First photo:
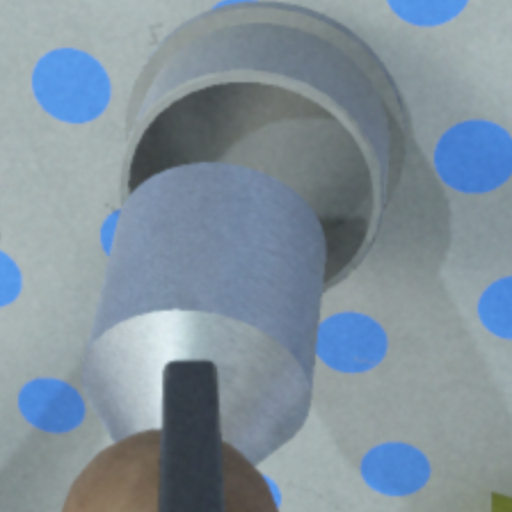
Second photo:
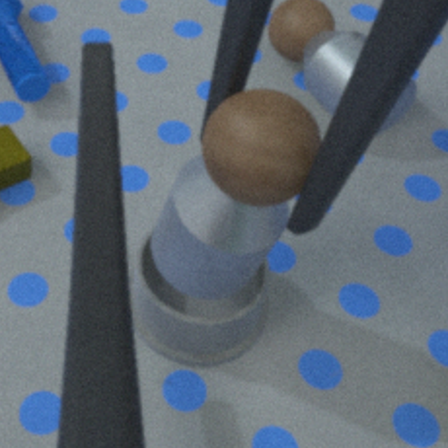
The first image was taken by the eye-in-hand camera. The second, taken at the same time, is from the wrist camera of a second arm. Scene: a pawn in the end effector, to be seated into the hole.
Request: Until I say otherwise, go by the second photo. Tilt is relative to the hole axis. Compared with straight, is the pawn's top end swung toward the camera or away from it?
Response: The top end is swung toward the camera.

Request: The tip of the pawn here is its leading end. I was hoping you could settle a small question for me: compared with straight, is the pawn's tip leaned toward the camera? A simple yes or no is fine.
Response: No

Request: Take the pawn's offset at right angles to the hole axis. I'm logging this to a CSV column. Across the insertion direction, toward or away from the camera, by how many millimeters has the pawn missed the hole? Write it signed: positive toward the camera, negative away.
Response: 3

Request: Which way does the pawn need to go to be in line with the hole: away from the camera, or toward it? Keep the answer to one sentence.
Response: It needs to go away from the camera.
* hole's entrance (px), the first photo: [249, 197]
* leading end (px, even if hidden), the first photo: [221, 241]
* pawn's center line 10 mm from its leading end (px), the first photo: [211, 300]
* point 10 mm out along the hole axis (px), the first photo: [239, 237]
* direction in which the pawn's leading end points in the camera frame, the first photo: [0.12, -0.75, 0.65]
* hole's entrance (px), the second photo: [202, 264]
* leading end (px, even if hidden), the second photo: [202, 250]
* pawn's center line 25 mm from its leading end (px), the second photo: [232, 197]
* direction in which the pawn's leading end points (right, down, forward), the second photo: [-0.16, 0.56, 0.81]
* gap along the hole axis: 9 mm
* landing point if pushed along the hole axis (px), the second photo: [199, 272]
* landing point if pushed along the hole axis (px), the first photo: [231, 205]
